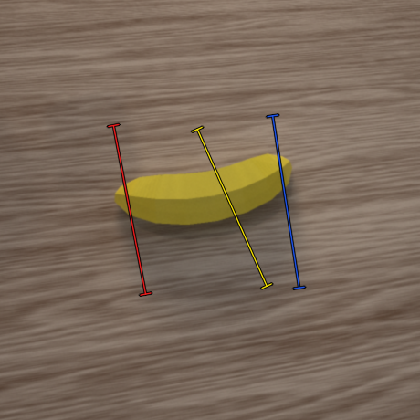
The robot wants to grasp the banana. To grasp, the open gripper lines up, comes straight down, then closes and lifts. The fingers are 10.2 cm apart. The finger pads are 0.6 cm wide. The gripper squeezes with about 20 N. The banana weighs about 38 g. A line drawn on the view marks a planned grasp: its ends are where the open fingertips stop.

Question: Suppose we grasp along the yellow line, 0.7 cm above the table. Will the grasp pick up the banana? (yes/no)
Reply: yes
